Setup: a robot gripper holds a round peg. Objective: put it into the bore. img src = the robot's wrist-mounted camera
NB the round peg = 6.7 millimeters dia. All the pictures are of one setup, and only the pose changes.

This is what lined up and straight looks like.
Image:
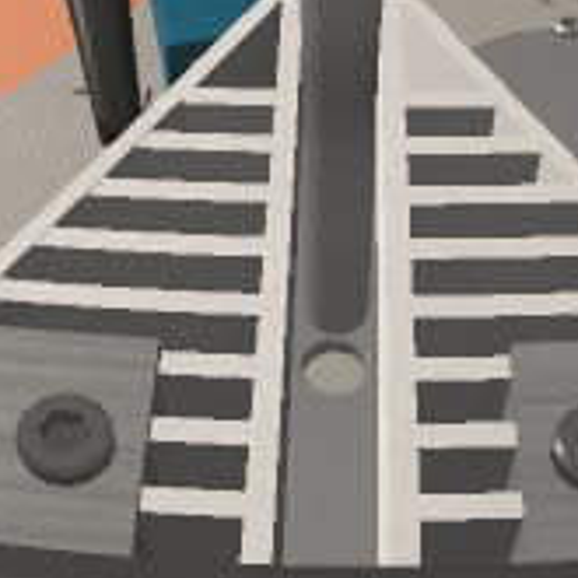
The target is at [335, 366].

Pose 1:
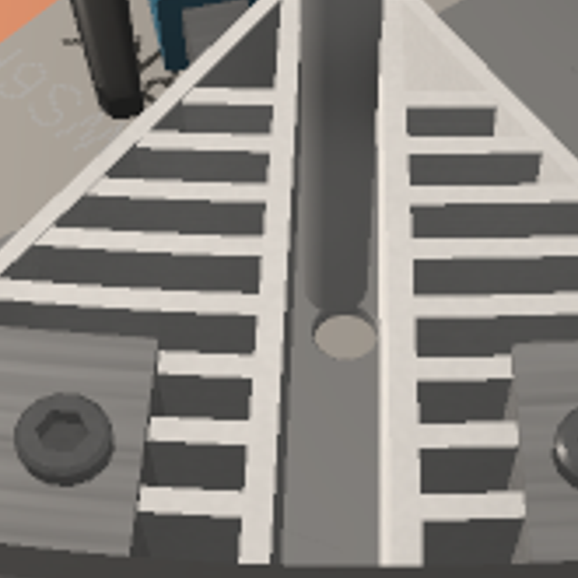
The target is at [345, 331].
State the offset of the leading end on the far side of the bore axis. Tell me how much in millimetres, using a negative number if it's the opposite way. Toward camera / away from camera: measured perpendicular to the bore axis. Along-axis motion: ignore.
-1

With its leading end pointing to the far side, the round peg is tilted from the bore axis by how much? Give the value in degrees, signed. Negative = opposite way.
0.0

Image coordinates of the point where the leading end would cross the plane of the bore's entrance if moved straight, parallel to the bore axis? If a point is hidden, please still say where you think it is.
[334, 335]

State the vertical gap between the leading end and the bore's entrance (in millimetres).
11 mm

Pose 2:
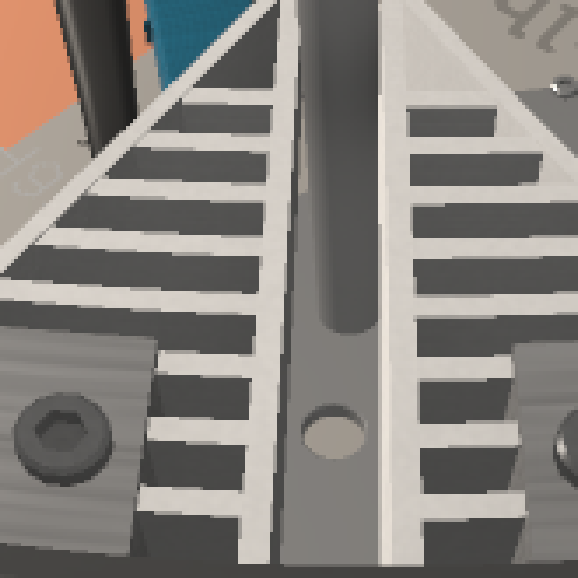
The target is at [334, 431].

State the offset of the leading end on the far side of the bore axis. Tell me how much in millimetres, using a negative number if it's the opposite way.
3

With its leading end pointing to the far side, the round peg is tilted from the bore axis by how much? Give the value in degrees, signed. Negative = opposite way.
-0.1

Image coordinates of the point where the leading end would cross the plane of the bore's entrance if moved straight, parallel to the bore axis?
[348, 406]

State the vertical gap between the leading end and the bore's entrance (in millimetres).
20 mm

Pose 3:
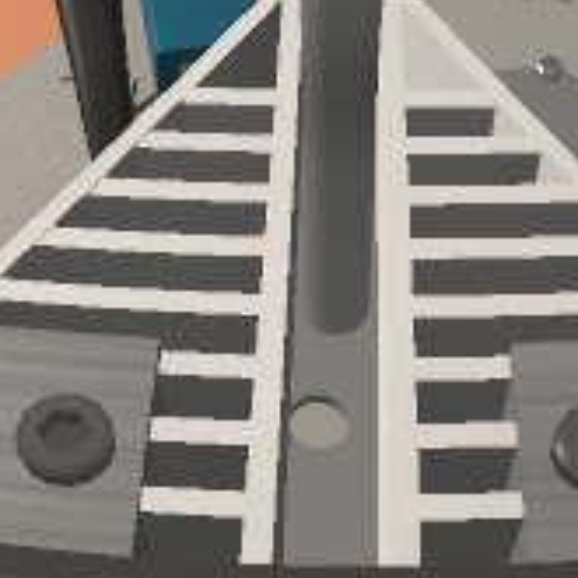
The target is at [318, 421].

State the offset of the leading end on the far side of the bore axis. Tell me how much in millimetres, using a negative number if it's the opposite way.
2

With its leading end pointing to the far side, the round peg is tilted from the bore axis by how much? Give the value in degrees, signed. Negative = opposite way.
-7.6

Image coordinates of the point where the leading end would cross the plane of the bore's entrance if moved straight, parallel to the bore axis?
[323, 403]

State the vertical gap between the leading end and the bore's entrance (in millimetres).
26 mm

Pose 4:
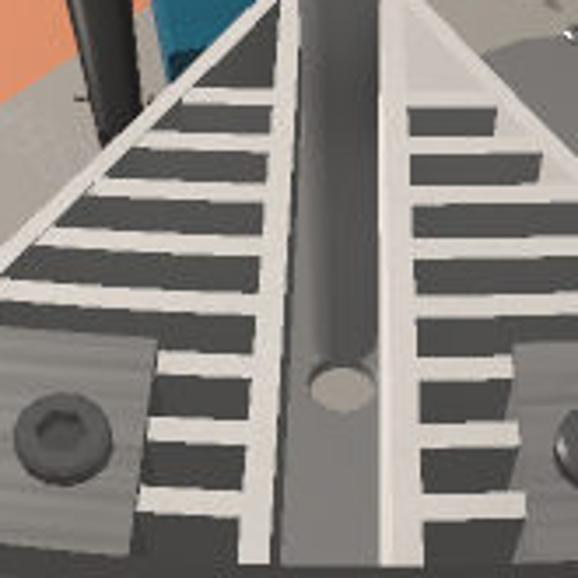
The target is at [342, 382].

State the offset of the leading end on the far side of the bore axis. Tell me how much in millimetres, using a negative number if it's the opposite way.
-1

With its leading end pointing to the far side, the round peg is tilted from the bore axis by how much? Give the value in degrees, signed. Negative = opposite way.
-7.1

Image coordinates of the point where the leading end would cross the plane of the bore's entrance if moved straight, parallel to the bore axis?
[342, 393]

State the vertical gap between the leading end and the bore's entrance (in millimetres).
11 mm

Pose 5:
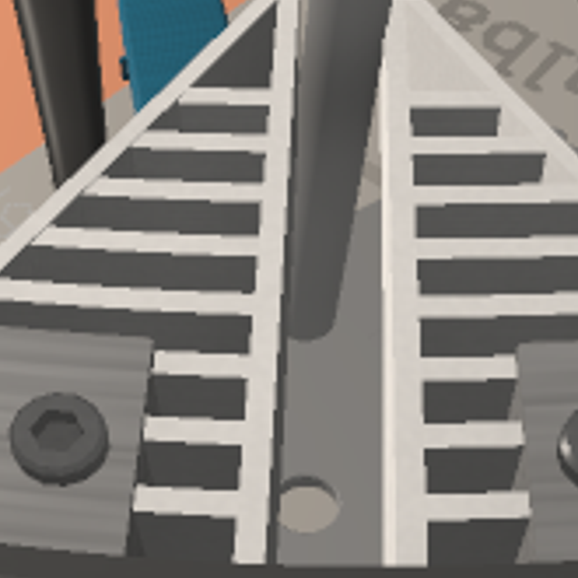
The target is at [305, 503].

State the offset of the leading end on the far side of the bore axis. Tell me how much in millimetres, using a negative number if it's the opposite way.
11

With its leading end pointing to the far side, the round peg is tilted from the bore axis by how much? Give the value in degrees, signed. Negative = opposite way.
-1.5

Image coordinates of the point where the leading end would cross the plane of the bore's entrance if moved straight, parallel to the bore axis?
[304, 418]

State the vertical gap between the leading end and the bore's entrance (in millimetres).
22 mm

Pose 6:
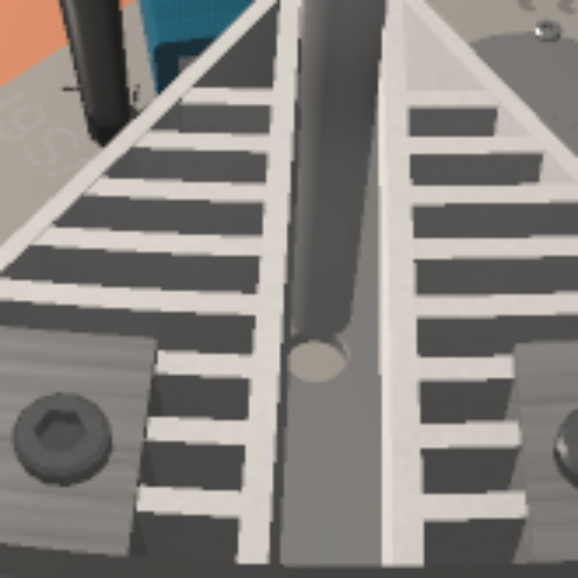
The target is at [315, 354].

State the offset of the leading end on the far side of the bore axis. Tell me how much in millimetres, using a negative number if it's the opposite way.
-4

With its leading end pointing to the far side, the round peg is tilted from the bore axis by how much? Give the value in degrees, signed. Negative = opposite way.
-0.6

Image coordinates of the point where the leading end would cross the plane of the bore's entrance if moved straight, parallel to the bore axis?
[316, 384]

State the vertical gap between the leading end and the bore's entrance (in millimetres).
14 mm

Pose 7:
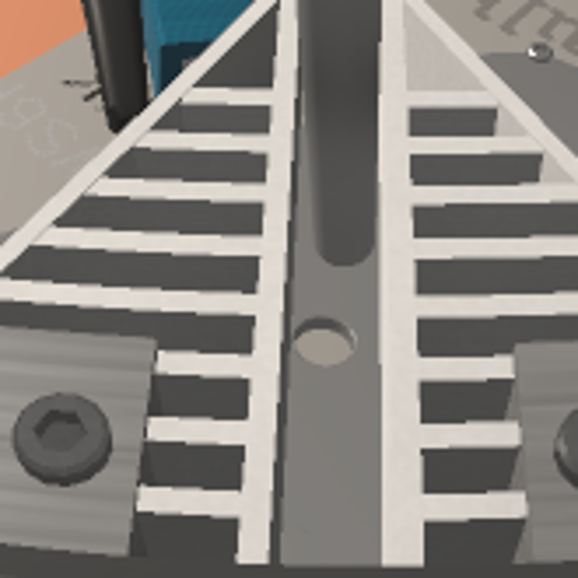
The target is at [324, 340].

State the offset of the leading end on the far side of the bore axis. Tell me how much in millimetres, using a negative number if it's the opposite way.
-1

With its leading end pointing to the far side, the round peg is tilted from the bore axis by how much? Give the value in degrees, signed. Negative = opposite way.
16.9

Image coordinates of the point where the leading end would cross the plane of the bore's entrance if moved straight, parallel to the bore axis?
[324, 348]

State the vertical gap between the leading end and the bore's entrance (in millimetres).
21 mm
